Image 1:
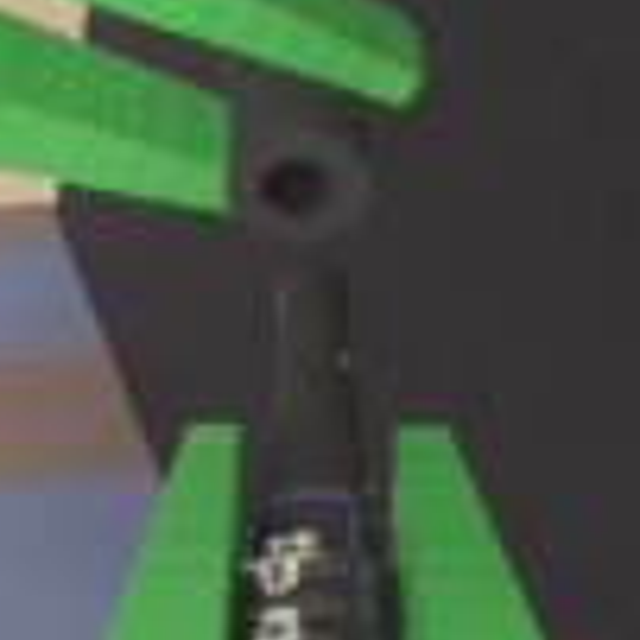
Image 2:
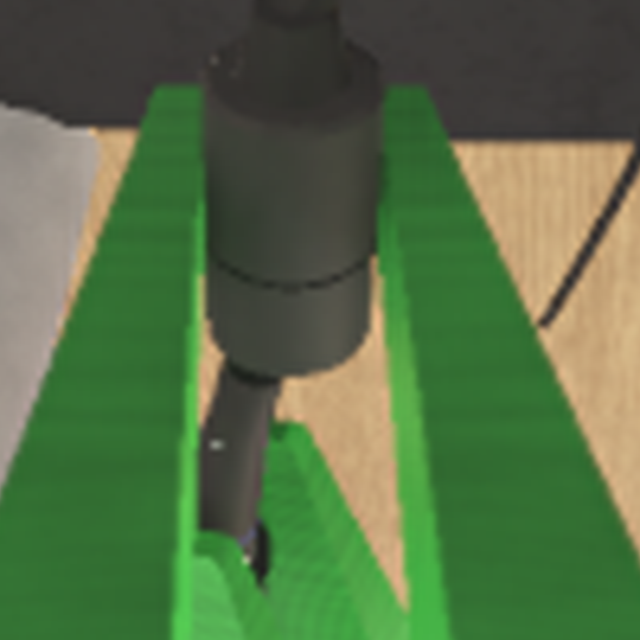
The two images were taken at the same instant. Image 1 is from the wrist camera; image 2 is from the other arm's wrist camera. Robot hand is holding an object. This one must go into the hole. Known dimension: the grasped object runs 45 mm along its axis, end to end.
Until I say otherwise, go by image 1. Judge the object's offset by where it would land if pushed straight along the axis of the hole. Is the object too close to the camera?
No.

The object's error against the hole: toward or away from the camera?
Away

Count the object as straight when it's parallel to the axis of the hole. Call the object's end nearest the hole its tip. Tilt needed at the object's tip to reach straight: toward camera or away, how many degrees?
Away, 11.2°

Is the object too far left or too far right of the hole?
right

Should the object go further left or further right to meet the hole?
left
